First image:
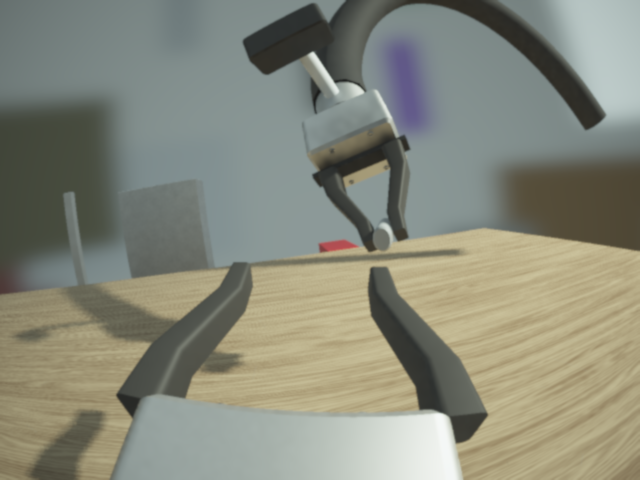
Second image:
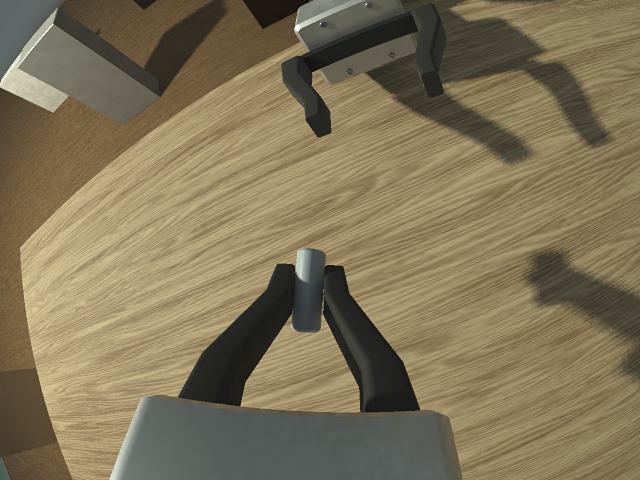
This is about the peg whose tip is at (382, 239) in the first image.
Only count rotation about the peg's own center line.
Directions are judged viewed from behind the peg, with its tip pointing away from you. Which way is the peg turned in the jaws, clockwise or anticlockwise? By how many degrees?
anticlockwise, 16°
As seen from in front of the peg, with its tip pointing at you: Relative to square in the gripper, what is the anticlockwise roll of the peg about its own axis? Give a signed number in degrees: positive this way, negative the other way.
-16
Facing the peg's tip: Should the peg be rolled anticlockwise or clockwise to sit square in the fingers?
anticlockwise
